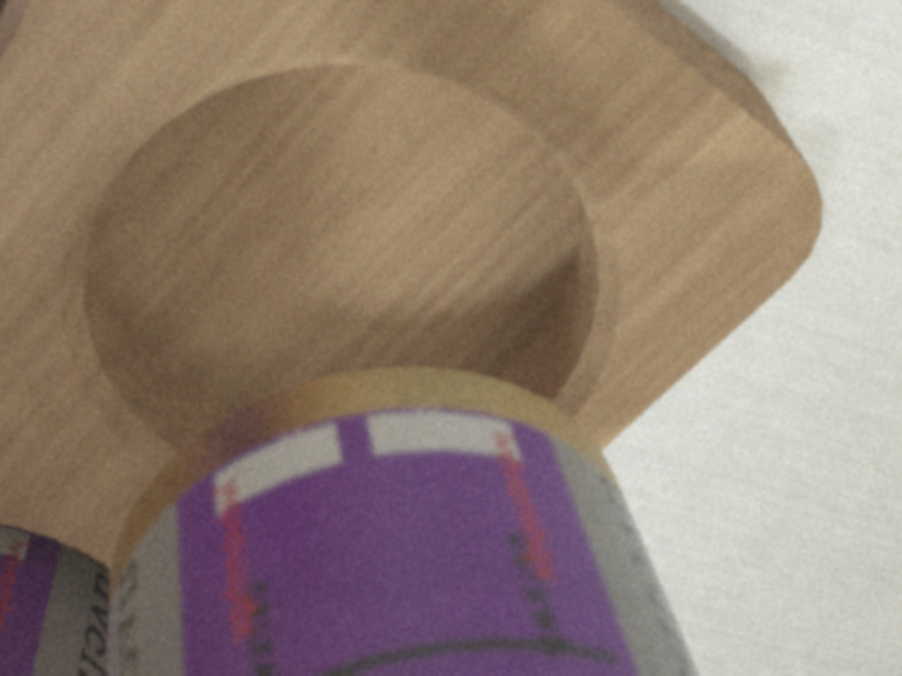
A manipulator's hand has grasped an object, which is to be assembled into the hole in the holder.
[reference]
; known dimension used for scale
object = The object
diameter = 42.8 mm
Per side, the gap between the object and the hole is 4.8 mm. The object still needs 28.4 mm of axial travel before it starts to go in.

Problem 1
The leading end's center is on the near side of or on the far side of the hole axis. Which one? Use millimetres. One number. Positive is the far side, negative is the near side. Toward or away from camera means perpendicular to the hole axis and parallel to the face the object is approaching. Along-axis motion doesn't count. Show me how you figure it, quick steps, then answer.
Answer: Leading end at (369, 553), hole at (342, 308)
Gap along the axis ≈ 28.4 mm
Pushed straight in, it lands at (360, 345)
Its miss has a component of 37.6 px to the far side
Scale that way ≈ 8.17 px/mm
Offset = 37.6 / 8.17 = 4.6 mm
Answer: 4.6

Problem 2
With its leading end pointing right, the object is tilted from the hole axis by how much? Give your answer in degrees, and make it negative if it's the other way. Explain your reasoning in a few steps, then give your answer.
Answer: Leading end at (369, 553)
10 mm back along its center line: (389, 653)
If it were straight, that would be at (374, 649)
The difference has a component of 15.4 px right
At about 12.96 px/mm, that's 15.4 / 12.96 = 1.2 mm
Its back end leans asin(1.2 / 10) = 7° that way, so its leading end points left
Answer: -7
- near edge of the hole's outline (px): (333, 74)
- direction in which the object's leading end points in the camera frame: [-0.16, -0.45, 0.88]
